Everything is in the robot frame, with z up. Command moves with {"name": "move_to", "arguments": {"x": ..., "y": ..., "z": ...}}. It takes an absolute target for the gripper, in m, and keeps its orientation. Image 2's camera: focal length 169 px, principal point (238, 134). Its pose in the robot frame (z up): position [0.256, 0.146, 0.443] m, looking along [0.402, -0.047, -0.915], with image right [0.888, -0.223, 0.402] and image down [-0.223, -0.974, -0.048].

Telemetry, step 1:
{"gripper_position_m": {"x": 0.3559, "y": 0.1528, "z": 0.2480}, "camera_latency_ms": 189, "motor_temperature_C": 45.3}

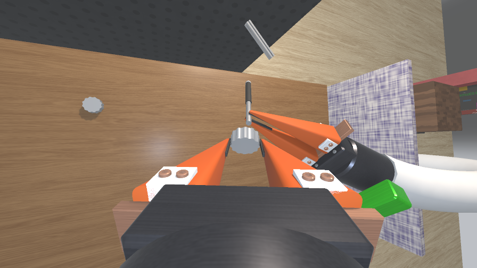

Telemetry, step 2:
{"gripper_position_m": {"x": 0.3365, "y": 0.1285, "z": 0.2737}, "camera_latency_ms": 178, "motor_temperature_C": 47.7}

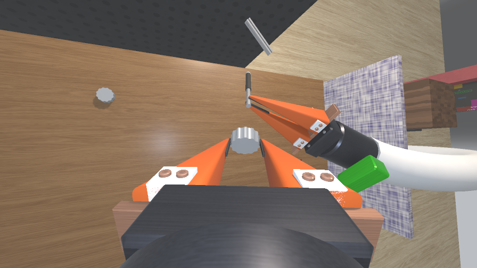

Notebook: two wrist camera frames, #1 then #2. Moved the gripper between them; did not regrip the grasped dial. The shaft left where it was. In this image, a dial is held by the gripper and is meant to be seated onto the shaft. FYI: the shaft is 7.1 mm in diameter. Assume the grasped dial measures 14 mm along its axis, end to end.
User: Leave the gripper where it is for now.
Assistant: {"name": "move_to", "arguments": {"x": 0.3365, "y": 0.1285, "z": 0.2737}}
